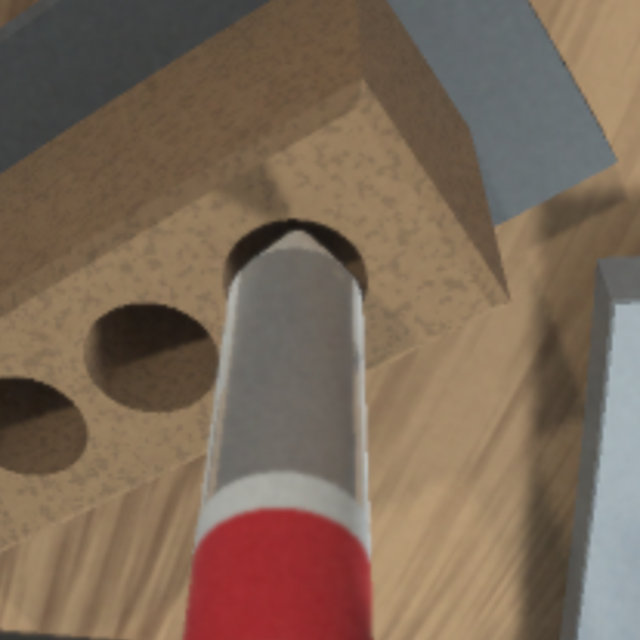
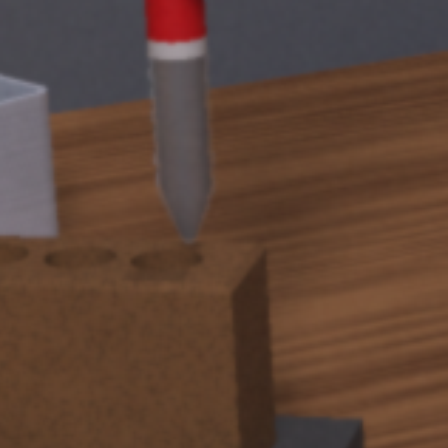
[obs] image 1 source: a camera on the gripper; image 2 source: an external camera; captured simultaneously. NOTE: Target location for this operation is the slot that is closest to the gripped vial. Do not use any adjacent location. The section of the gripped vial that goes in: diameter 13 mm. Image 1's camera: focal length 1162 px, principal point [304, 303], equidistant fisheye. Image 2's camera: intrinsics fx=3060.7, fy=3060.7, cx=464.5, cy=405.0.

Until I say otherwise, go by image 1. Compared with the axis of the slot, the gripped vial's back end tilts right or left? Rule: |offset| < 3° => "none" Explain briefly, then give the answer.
Tip at [298, 244]
50 mm back along its center line: [280, 603]
If it were straight, that would be at [280, 603]
The difference has a component of 0.0 px left
At about 14.09 px/mm, that's 0.0 / 14.09 = 0.0 mm
Its back end leans asin(0.0 / 50) = 0° that way
Final answer: none
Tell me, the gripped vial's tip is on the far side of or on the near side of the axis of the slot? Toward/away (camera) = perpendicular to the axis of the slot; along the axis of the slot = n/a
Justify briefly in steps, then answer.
Image 1: tip at [298, 244], slot at [294, 282]
Image 2: tip at [189, 241], slot at [166, 260]
Let g be the gap along the axis, d the offset away from image 1's camera, and s the offset to the right in image 1
s ≈ 0.1 mm
In image 1 it looks -4.1 mm out along the axis: 0.54 g + 0.84 d = -4.1
In image 2 it looks 3.9 mm out along the axis: 0.95 g - 0.19 d - 0.24 s = 3.9
Solving: g = 2.8 mm, d = -6.7 mm
Final answer: Near side
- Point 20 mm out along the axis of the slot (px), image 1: [288, 393]
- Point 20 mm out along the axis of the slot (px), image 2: [161, 173]
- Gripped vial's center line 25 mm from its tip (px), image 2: [182, 132]
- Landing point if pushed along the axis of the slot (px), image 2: [190, 253]
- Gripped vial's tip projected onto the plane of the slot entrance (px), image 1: [298, 230]
